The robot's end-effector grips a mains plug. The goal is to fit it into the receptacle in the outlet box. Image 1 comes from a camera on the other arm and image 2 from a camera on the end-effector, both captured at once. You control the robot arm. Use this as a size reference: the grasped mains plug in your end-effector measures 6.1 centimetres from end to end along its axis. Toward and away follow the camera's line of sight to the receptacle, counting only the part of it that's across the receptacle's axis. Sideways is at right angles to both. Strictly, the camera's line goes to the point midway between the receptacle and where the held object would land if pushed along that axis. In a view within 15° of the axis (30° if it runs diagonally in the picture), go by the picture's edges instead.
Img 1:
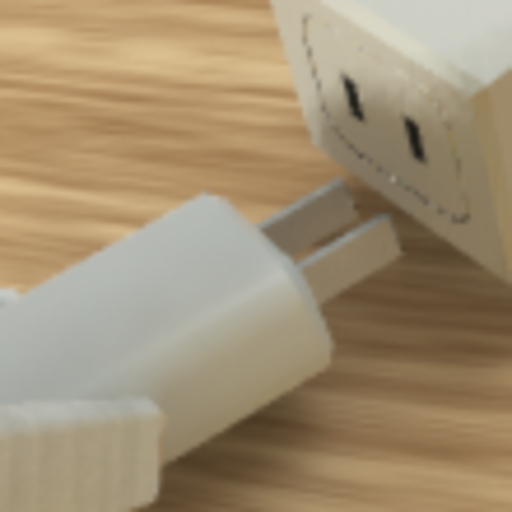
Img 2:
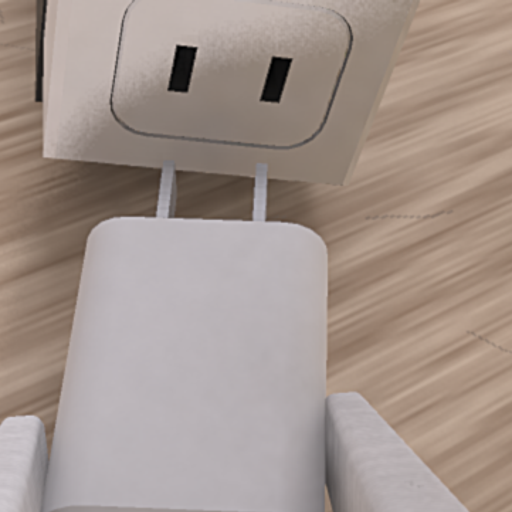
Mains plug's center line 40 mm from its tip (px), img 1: (114, 364)
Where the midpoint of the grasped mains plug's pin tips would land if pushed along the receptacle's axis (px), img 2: (213, 148)
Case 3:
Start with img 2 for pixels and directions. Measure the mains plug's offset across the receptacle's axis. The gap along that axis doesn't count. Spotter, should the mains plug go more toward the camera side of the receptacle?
Yes
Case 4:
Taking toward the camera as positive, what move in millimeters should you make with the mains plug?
13 mm
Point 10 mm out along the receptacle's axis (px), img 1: (325, 161)
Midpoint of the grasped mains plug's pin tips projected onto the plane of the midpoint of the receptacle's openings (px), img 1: (403, 190)
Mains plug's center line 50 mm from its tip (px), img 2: (188, 480)
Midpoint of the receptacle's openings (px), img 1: (383, 119)
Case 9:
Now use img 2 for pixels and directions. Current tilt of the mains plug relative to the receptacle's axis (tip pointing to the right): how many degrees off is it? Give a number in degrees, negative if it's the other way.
8
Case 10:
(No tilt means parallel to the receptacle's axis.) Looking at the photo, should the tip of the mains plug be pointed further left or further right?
It should be pointed further left.
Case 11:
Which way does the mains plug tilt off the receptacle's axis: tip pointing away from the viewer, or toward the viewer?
Away
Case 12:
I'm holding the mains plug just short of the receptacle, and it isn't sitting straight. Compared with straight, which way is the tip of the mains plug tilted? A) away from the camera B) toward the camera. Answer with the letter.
A
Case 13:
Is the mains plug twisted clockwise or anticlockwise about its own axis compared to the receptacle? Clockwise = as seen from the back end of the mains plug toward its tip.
Anticlockwise
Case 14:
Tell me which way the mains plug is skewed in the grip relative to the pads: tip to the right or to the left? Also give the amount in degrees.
Right, 8°
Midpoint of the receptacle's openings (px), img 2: (229, 74)
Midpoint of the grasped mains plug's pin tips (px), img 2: (216, 177)
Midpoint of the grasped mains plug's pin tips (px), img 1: (372, 214)
